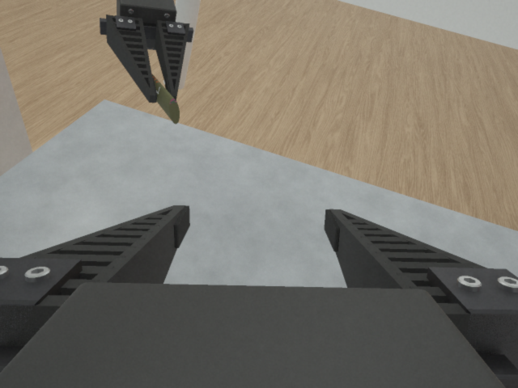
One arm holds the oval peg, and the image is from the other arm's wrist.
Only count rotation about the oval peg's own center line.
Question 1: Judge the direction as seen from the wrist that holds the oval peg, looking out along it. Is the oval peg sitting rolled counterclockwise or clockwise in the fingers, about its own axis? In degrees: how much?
clockwise, 10°
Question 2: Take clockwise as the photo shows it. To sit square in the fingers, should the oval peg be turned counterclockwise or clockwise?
clockwise
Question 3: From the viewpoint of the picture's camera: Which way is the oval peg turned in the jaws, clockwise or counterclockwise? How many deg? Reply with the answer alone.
counterclockwise, 10°
